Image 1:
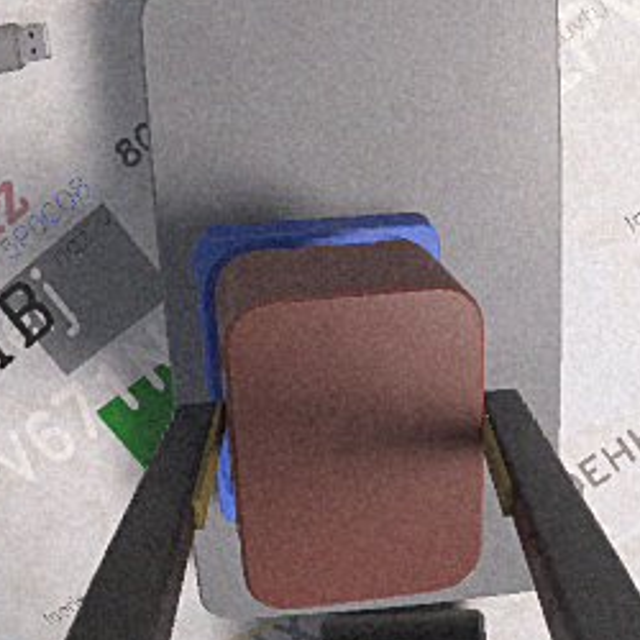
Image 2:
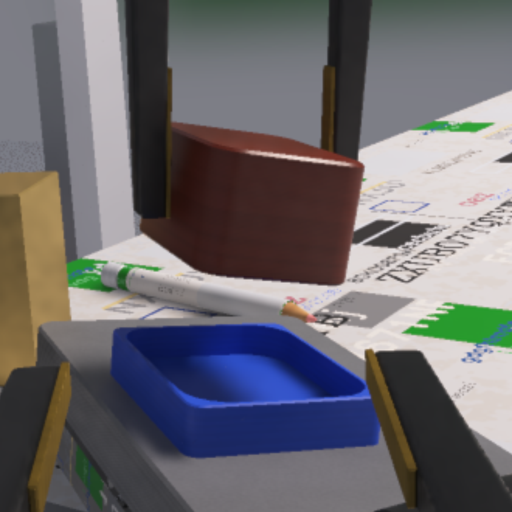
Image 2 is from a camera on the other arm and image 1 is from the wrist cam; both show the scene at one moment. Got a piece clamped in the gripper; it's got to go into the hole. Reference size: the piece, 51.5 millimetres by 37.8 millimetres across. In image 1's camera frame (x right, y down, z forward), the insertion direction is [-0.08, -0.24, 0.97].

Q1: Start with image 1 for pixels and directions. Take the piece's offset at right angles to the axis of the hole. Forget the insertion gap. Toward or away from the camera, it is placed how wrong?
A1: Too much toward the camera

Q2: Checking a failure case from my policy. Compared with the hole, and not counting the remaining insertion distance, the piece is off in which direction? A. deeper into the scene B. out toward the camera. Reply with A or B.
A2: B
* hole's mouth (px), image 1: (325, 381)
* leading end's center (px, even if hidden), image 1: (332, 389)
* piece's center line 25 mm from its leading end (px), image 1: (357, 449)
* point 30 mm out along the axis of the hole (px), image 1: (335, 446)
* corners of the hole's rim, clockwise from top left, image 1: (199, 246), (433, 230), (440, 502), (226, 518)
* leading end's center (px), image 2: (237, 256)
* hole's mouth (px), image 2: (240, 359)
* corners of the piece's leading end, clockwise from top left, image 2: (135, 228), (266, 241), (350, 287), (201, 275)
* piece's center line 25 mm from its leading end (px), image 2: (254, 154)
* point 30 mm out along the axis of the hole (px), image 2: (250, 235)
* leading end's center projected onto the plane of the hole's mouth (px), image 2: (229, 349)
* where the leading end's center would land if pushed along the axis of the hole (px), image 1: (325, 344)

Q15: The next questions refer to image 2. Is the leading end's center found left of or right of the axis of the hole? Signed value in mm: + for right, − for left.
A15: -3

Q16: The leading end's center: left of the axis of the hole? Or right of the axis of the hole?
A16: left

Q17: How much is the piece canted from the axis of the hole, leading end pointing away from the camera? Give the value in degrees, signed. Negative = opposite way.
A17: -1.9

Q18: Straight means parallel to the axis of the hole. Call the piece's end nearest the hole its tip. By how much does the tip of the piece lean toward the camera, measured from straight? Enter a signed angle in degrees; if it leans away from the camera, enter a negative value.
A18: 1.9°
